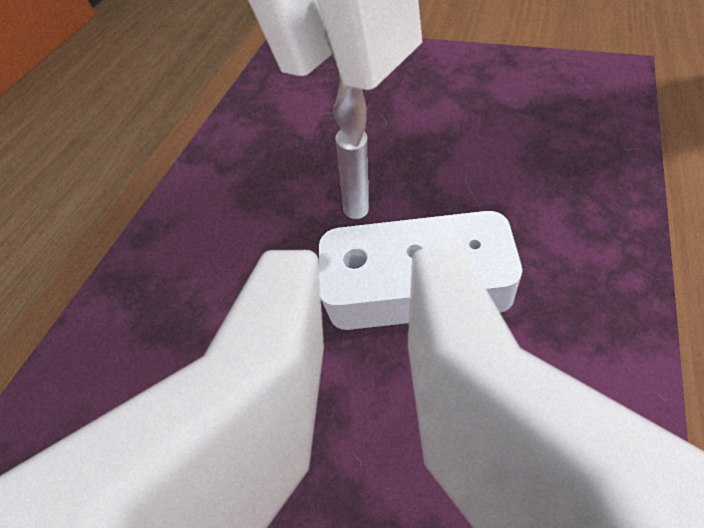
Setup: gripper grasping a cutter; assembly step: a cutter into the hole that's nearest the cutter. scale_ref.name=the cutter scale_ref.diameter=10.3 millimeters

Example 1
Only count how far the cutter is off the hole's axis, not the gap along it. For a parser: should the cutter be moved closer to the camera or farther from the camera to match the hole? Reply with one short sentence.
It should be moved closer to the camera.

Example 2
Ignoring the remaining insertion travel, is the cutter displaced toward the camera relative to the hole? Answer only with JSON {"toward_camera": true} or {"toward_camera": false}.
{"toward_camera": false}

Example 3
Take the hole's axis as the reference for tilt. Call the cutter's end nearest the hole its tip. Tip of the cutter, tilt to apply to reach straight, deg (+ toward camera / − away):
6.3°

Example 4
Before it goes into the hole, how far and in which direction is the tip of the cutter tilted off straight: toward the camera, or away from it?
6.3° away from the camera

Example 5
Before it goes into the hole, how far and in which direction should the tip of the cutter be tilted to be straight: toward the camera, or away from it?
6.3° toward the camera

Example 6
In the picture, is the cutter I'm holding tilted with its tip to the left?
Yes

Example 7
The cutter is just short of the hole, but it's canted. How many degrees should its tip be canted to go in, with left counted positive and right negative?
-5.4°

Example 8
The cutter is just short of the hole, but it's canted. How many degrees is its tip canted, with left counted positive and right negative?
+5.4°

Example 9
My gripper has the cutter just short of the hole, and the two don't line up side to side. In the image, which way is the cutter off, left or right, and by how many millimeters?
Right, 5.7 mm

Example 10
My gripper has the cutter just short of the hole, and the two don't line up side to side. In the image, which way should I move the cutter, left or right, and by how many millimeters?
Left, 5.7 mm

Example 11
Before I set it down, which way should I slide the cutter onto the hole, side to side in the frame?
Left
